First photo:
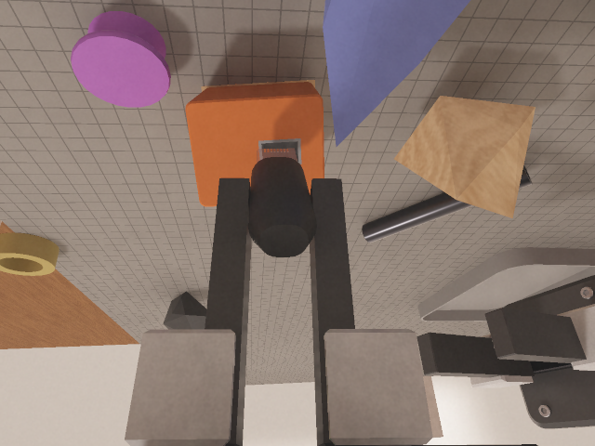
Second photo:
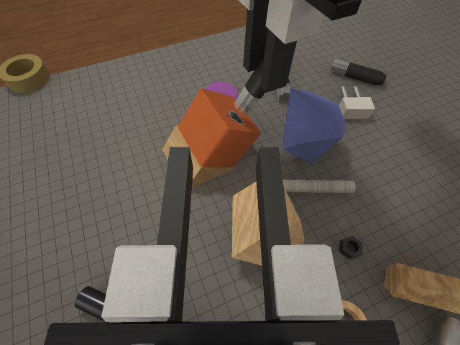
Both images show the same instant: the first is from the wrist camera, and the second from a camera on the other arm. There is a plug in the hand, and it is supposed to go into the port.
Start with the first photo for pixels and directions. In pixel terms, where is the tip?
[276, 158]
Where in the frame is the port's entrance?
[280, 152]
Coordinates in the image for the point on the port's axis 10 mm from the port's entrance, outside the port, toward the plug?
[280, 161]
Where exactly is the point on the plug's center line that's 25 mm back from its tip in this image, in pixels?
[279, 189]
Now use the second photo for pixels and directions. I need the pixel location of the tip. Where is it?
[240, 108]
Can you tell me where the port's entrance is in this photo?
[236, 117]
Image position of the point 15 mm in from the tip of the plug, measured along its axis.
[252, 91]
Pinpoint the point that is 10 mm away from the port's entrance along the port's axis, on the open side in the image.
[244, 106]
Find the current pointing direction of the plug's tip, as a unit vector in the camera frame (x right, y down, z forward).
[-0.51, 0.63, 0.58]
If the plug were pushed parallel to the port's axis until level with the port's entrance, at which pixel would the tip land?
[235, 116]
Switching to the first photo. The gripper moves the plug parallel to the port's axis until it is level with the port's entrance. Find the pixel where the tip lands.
[276, 152]
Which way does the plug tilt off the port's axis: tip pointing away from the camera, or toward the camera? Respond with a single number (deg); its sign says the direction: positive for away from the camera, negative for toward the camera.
-3
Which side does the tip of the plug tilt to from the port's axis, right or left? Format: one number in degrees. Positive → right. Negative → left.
-2
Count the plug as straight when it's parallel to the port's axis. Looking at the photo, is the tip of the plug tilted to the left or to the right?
To the left.
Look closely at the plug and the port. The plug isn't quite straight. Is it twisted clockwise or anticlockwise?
clockwise
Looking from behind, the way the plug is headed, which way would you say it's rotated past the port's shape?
Clockwise.
